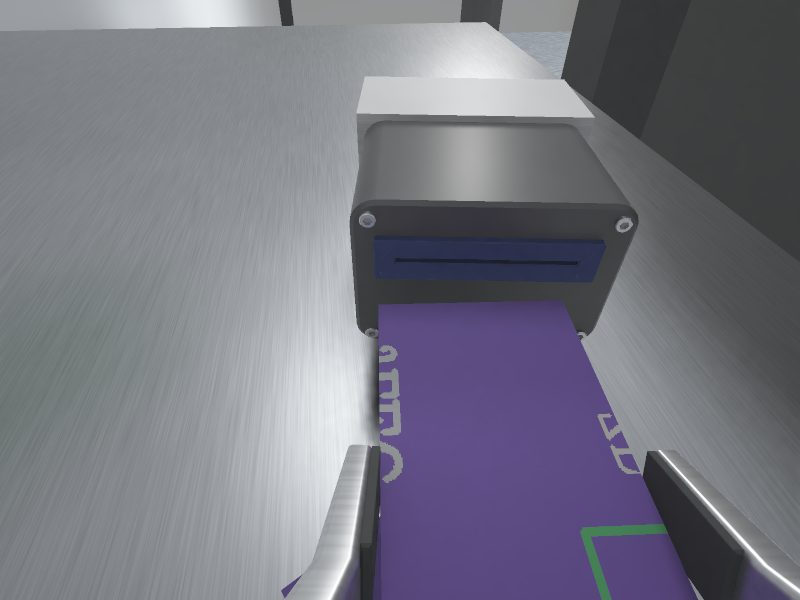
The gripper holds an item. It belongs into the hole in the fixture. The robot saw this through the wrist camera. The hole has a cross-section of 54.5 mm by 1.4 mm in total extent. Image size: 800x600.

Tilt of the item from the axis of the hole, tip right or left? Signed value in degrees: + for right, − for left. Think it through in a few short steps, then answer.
Tip at (470, 303)
50 mm back along its center line: (507, 463)
If it were straight, that would be at (494, 462)
The difference has a component of 12.9 px right
At about 4.8 px/mm, that's 12.9 / 4.8 = 2.7 mm
Its tail end leans asin(2.7 / 50) = 3° that way, so its tip points left
=> -3

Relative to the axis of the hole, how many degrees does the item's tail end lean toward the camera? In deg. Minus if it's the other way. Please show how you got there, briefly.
If it were straight, the item would be seen about 43° from end-on
It's seen about 44° from end-on
Its tail end leans 44 - 43 = 1° away from the camera, so its tip points toward the camera
=> -1

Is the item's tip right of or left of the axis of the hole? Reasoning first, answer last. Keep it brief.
Tip at (470, 303), hole at (486, 262)
Gap along the axis ≈ 10.3 mm
Pushed straight in, it lands at (467, 280)
Its miss has a component of 22.3 px left
Scale that way ≈ 3.34 px/mm
Offset = 22.3 / 3.34 = 6.7 mm
=> left

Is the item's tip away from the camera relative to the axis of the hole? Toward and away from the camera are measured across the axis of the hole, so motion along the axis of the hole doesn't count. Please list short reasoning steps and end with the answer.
Tip at (470, 303), hole at (486, 262)
Gap along the axis ≈ 10.3 mm
Pushed straight in, it lands at (467, 280)
Its miss has a component of 14.0 px away from the camera
Scale that way ≈ 2.55 px/mm
Offset = 14.0 / 2.55 = 5.5 mm
=> yes
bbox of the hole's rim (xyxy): [398, 259, 575, 266]
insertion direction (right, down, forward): [0.01, -0.67, 0.74]
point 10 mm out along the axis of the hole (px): (491, 284)
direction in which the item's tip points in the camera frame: [-0.04, -0.67, 0.74]
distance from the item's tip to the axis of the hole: 8.7 mm
